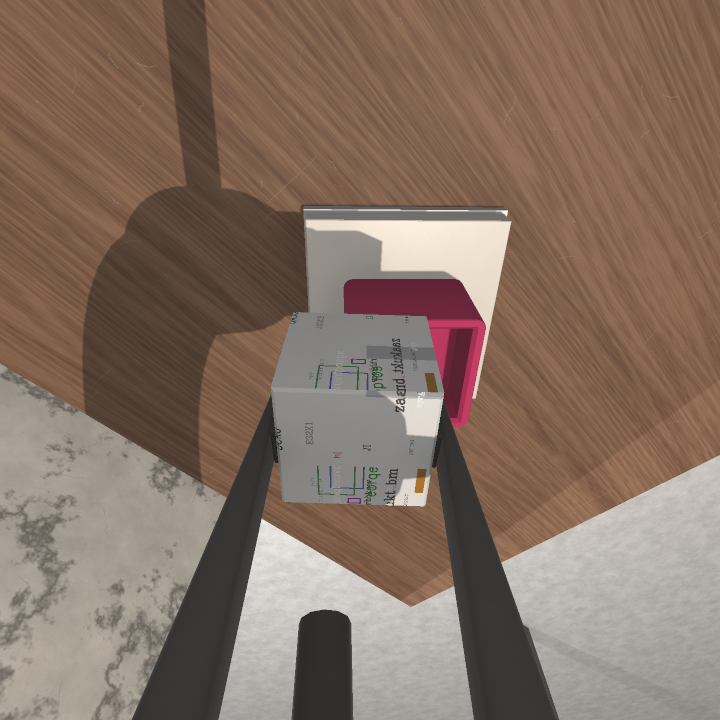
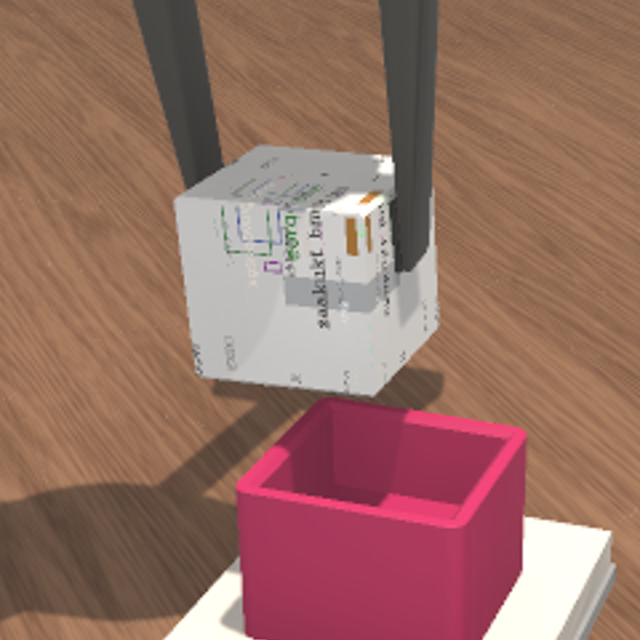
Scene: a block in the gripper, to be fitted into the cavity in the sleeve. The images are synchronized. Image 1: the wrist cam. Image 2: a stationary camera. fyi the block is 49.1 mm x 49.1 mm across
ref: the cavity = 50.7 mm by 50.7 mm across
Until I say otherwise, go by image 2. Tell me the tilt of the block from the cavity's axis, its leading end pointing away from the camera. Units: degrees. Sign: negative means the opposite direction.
-1

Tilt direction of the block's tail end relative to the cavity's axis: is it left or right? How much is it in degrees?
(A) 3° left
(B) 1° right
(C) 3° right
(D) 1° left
A

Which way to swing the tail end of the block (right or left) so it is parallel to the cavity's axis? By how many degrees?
right, 3°

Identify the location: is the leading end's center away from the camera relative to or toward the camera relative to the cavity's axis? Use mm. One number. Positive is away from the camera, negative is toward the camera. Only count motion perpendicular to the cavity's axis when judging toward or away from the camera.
26.6

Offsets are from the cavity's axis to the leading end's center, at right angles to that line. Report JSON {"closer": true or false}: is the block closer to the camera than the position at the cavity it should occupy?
{"closer": false}
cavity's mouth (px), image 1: [410, 378]
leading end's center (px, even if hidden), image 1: [358, 367]
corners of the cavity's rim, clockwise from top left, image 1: [356, 331], [474, 330], [457, 420], [355, 421]
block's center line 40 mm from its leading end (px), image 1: [356, 437]
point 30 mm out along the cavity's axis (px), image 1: [420, 422]
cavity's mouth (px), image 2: [387, 457]
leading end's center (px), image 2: [322, 353]
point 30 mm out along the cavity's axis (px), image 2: [386, 350]
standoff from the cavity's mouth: 17.9 mm
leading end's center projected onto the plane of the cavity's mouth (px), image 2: [323, 414]
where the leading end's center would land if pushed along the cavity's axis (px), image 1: [356, 344]
